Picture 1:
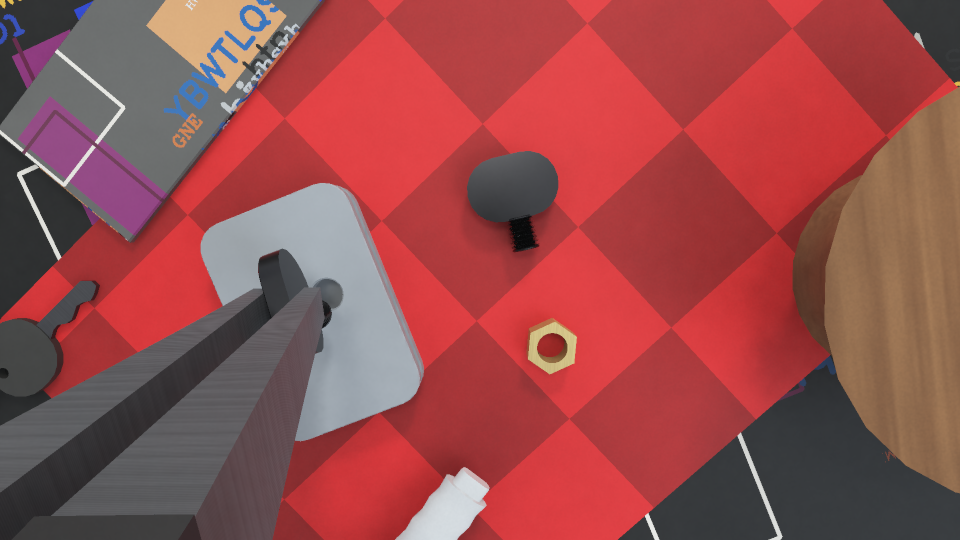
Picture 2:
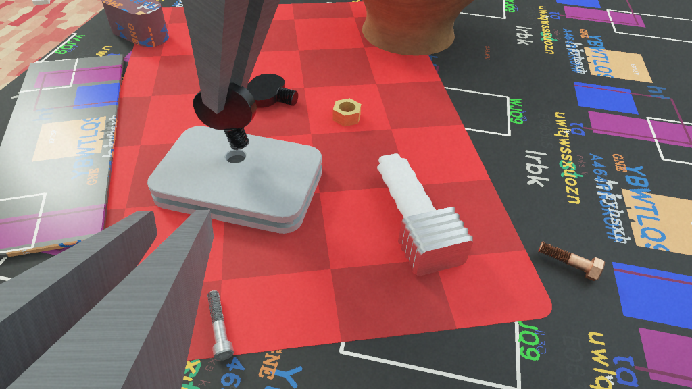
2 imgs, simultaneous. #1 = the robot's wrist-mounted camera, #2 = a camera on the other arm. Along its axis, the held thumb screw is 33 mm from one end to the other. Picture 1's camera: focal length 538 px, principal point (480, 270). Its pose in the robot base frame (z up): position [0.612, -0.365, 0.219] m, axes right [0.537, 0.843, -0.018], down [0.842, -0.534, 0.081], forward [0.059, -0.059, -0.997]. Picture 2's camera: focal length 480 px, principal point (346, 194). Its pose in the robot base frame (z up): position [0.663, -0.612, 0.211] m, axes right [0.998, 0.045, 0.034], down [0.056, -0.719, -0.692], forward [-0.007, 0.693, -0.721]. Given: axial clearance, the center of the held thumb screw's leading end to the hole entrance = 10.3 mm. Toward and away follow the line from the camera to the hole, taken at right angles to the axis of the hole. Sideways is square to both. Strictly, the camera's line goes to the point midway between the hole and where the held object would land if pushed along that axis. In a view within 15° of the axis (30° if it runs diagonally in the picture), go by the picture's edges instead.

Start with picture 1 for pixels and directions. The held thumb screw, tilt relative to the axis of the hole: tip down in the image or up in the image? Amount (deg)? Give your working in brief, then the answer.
Tip at (317, 315)
30 mm back along its center line: (280, 298)
If it were straight, that would be at (280, 333)
The difference has a component of 32.0 px up in the image
At about 3.8 px/mm, that's 32.0 / 3.8 = 8.4 mm
Its rear end leans asin(8.4 / 30) = 16° that way, so its tip points down in the image
So: Down, 16°
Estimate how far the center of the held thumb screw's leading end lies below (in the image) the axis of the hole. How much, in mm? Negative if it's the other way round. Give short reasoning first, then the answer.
Tip at (317, 315), hole at (326, 294)
Gap along the axis ≈ 10.3 mm
Pushed straight in, it lands at (326, 310)
Its miss has a component of 14.0 px down in the image
Scale that way ≈ 2.97 px/mm
Offset = 14.0 / 2.97 = 4.7 mm
So: 4.7
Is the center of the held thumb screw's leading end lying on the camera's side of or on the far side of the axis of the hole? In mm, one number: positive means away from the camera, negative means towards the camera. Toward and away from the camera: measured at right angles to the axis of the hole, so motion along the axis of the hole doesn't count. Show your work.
Picture 1: tip at (317, 315), hole at (326, 294)
Picture 2: tip at (240, 144), hole at (235, 155)
Let g be the gap along the axis, d the offset away from picture 1's camera, and s the offset downward in picture 1
s ≈ 4.7 mm
In picture 1 it looks 5.2 mm out along the axis: 0.32 g + 0.95 d - 0.04 s = 5.2
In picture 2 it looks 5.2 mm out along the axis: 0.76 g - 0.59 d - 0.28 s = 5.2
Solving: g = 10.3 mm, d = 2.2 mm
So: 2.2
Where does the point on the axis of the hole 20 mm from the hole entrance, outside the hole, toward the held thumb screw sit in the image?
(306, 303)
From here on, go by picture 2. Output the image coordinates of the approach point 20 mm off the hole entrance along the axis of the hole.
(230, 126)
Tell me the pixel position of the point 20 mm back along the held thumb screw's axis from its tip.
(226, 110)
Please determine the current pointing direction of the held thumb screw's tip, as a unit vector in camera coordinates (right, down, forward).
[0.22, 0.78, 0.58]
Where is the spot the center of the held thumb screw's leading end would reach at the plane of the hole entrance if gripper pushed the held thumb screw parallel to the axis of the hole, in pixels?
(242, 159)
